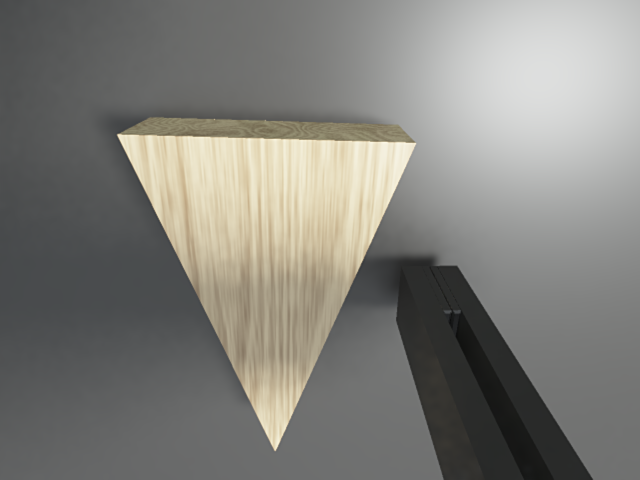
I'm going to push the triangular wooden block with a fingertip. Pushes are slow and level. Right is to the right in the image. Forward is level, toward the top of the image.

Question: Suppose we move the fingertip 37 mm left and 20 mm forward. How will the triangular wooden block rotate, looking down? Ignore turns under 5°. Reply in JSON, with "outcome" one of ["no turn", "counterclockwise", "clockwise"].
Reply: {"outcome": "counterclockwise"}

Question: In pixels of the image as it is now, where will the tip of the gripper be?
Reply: (290, 230)

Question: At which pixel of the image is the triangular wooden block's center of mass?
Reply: (274, 252)

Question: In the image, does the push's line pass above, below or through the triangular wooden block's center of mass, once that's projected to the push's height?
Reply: Above it
